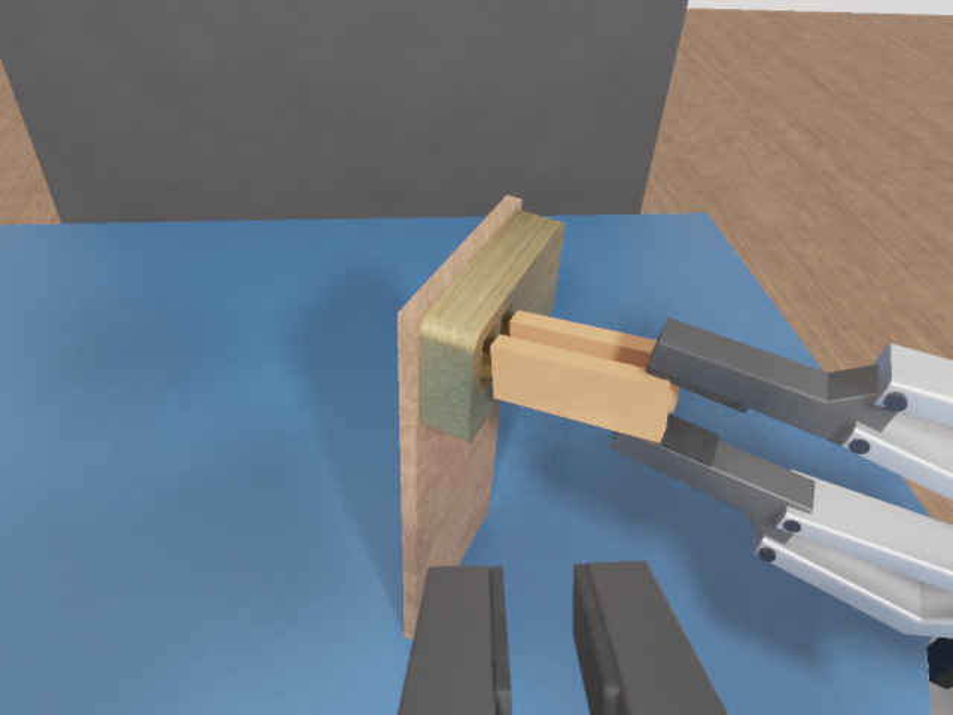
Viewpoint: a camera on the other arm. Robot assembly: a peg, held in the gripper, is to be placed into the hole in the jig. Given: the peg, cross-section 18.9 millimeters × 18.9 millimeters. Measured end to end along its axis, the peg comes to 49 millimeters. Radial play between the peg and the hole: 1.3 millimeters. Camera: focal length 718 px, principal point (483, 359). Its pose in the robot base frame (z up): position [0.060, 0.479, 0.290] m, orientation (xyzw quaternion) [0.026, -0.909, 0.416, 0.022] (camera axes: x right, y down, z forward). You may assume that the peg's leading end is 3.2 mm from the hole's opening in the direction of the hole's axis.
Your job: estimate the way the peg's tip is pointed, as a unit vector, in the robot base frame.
[0.90, -0.41, -0.13]
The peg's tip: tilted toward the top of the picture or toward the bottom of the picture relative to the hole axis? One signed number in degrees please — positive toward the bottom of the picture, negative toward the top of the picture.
4
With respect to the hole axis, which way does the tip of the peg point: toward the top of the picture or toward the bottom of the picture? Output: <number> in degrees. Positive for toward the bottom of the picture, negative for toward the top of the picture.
4
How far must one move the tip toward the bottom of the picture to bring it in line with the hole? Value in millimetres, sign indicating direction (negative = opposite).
-0.4
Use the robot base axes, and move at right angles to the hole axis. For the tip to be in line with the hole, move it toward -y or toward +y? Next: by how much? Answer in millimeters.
0.0 mm
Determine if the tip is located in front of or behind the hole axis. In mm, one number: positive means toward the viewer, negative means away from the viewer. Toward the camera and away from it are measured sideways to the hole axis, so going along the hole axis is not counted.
-0.4
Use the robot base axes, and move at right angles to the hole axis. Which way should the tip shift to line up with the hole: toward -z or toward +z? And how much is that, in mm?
+z, 0.5 mm
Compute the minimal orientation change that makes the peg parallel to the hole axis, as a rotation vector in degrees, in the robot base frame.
[-3, -7, 2]
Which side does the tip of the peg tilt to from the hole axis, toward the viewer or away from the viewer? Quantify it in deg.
Away, 7 degrees
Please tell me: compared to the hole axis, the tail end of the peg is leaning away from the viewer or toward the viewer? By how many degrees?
Toward, 7 degrees
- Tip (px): (506, 354)
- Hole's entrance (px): (496, 349)
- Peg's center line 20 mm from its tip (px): (570, 369)
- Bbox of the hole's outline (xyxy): [478, 303, 512, 395]
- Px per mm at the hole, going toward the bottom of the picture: 3.4
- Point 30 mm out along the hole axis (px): (593, 381)
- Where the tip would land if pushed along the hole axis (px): (495, 350)
